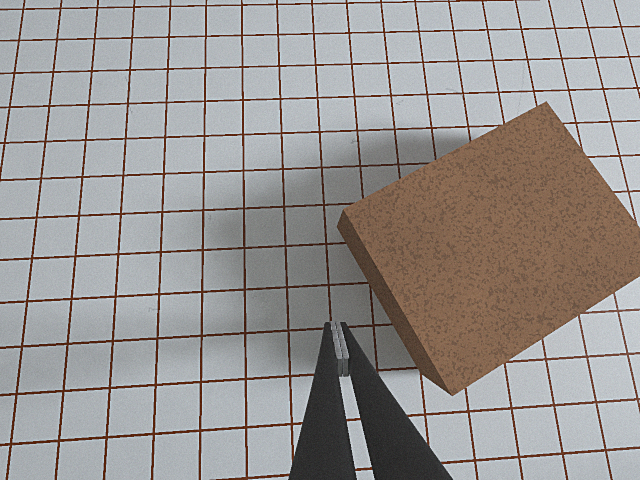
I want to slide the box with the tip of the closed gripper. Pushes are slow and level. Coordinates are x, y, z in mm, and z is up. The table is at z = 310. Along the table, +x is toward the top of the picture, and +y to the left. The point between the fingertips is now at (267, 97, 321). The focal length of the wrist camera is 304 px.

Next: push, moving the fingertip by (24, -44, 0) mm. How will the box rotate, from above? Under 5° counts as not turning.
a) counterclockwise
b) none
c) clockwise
b
